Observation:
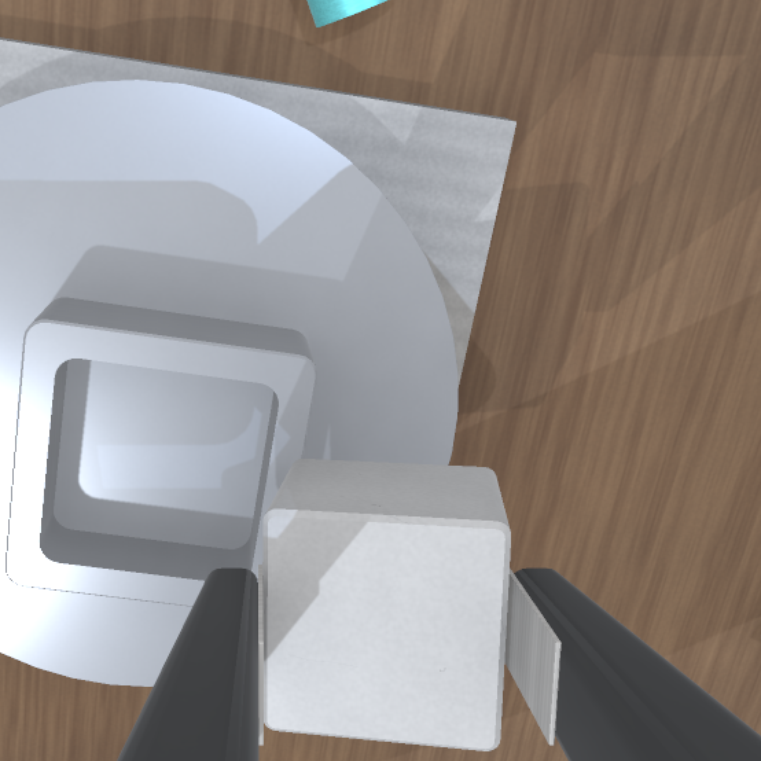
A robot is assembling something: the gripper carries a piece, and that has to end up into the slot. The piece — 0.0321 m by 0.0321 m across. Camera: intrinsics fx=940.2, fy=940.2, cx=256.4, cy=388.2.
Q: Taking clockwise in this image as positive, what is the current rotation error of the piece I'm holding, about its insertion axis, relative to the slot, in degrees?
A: -8.9°

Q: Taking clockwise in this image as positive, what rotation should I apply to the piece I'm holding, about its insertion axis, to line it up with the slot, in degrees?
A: +8.9°

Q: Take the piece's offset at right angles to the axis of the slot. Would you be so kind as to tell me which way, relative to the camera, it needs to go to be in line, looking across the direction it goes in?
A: Toward the camera

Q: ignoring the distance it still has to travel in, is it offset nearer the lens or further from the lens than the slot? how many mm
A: further from the lens, 16.4 mm

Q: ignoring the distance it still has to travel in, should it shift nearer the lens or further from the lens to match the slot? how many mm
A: nearer the lens, 16.4 mm

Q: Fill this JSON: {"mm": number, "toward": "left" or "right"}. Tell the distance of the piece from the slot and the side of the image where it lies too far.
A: {"mm": 36.0, "toward": "right"}

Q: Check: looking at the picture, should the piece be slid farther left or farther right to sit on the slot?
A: Farther left

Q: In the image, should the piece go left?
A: Yes

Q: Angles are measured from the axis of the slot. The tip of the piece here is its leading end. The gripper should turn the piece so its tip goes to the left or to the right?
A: So the tip goes to the left.

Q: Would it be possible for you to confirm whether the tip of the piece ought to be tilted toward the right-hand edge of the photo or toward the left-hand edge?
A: It ought to be tilted toward the left-hand edge.

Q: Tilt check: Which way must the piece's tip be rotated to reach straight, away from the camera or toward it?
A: The tip must be rotated 7.2° toward the camera.

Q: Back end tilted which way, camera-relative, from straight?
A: Toward the camera.
